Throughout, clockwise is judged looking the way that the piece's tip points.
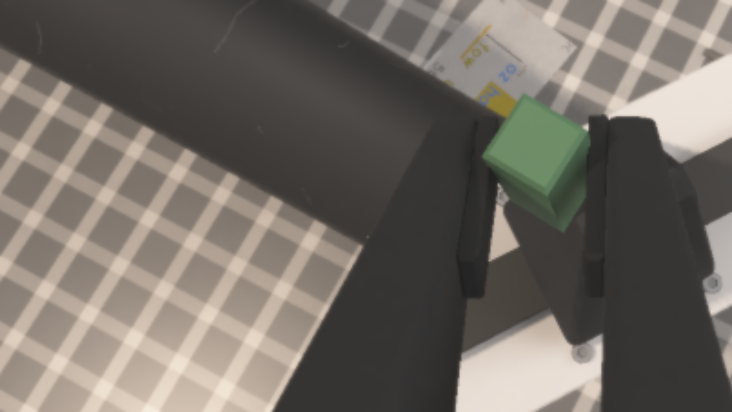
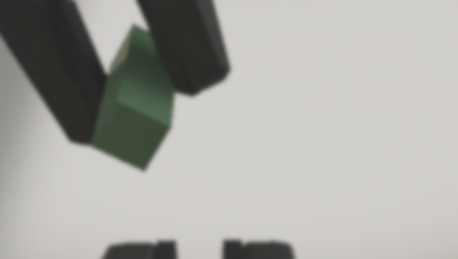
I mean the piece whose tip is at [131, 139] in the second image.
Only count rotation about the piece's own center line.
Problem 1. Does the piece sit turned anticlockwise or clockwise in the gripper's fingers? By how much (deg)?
Clockwise, 32°
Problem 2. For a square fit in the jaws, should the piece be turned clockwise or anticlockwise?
Anticlockwise
